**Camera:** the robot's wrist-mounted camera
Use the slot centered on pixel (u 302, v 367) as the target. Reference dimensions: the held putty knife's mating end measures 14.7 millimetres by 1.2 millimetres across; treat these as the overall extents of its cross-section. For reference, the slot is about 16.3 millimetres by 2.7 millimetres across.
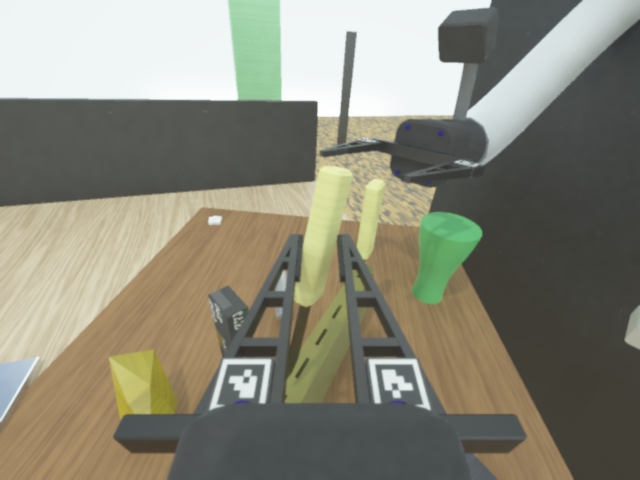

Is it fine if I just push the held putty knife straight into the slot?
Not yet. Swing the held putty knife's top 10.4° left and 13.5° to the near side, pivoting on its tip. Shift the held putty knife 8.5 mm right and 12.7 mm to the far side. Then push it straight in.
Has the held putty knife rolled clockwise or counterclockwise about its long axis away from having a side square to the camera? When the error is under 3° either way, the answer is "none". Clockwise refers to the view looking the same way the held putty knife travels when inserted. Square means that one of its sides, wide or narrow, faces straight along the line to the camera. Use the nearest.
clockwise
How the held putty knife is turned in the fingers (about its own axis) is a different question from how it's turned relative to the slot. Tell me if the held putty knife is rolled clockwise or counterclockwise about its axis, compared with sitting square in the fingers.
clockwise
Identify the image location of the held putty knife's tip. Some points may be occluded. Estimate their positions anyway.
(289, 375)
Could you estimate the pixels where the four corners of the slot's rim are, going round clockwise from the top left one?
(306, 357), (310, 359), (297, 378), (294, 377)
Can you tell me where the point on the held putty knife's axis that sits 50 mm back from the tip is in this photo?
(305, 306)
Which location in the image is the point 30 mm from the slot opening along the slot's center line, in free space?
(303, 339)
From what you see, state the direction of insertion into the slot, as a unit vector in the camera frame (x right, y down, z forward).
[-0.05, 0.83, 0.55]
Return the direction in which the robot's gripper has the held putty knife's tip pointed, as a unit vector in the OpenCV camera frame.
[-0.22, 0.92, 0.32]
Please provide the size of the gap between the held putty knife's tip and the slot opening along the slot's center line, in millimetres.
12.0 mm
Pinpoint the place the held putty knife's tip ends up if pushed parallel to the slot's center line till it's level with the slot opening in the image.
(289, 386)
